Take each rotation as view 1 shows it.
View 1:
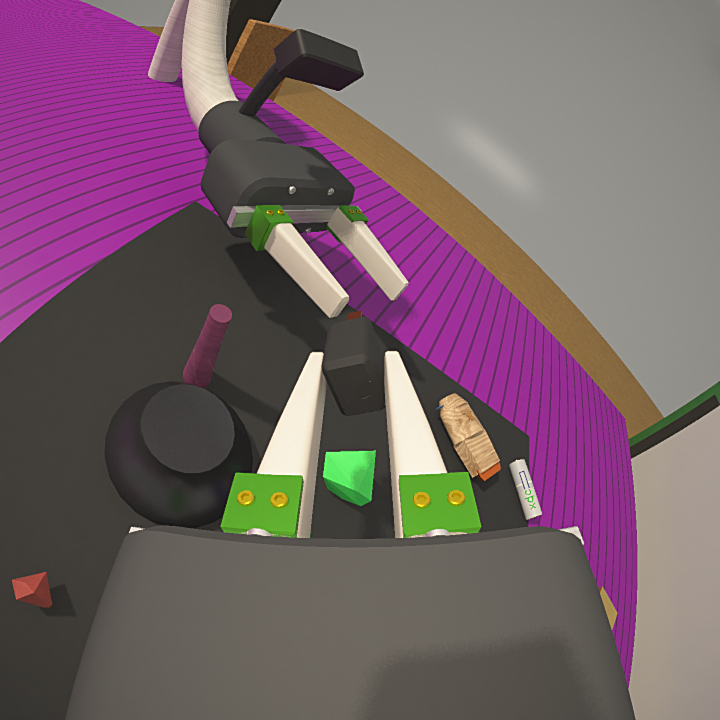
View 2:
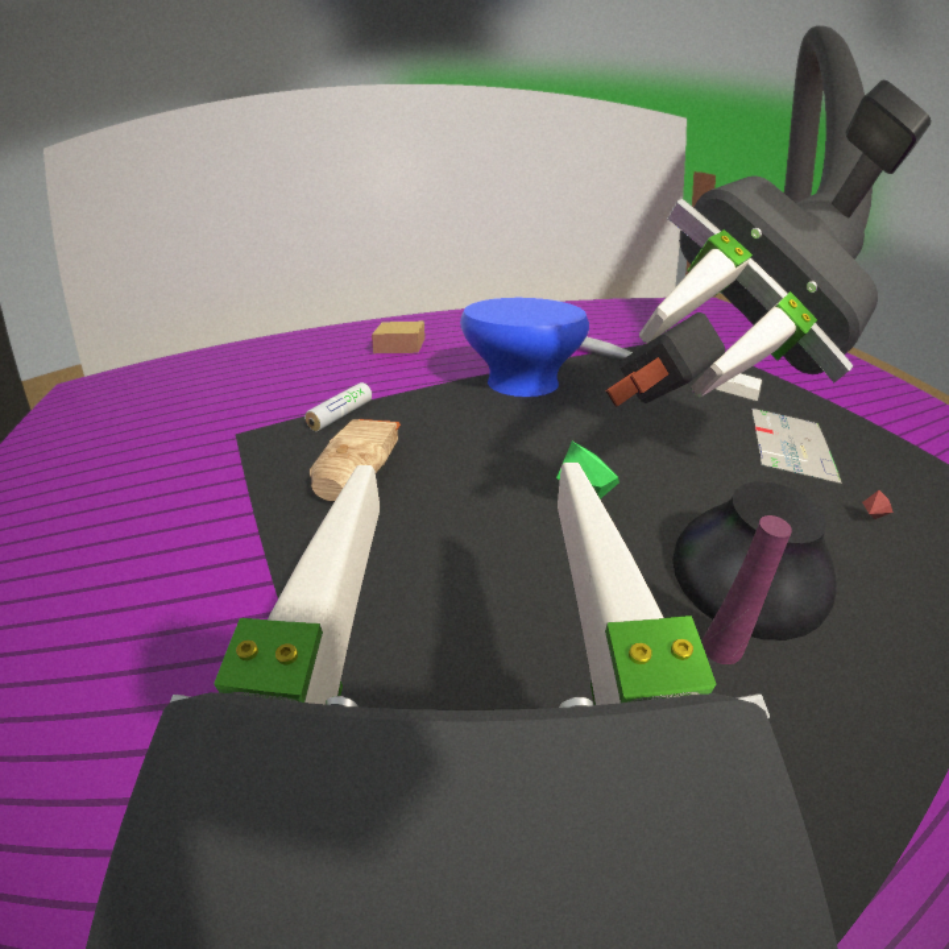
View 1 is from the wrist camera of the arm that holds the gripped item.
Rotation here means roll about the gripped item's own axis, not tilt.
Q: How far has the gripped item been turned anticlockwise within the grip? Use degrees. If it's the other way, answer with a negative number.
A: 15.6
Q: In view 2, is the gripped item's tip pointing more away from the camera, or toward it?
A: Toward
